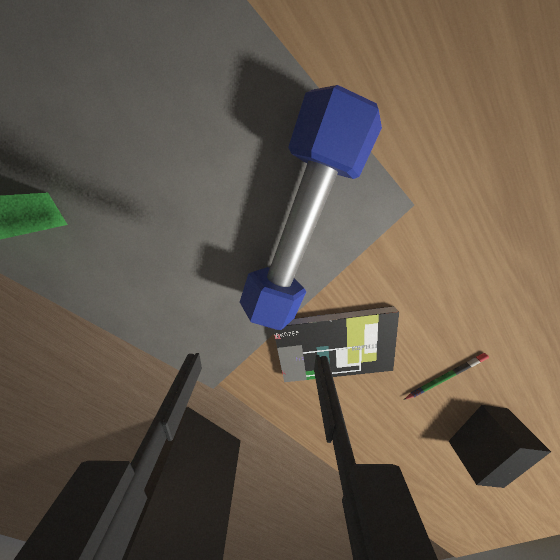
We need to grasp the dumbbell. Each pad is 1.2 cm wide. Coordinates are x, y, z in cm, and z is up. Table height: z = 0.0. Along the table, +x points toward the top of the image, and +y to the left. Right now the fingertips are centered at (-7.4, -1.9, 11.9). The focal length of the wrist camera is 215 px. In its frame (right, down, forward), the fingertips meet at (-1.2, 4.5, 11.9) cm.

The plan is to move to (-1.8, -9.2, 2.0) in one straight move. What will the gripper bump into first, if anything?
The dumbbell

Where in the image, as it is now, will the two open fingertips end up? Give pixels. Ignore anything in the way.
(315, 223) and (388, 225)

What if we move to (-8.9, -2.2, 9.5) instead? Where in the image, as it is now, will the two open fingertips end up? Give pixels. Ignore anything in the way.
(221, 350) and (313, 352)

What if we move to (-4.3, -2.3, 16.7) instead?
(145, 407) and (361, 410)

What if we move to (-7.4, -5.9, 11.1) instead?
(275, 350) and (382, 352)

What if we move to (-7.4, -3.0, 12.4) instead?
(219, 366) and (337, 368)

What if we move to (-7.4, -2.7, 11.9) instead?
(216, 360) and (330, 362)

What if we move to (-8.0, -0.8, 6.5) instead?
(211, 313) and (290, 315)

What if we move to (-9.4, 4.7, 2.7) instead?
(168, 304) and (232, 305)
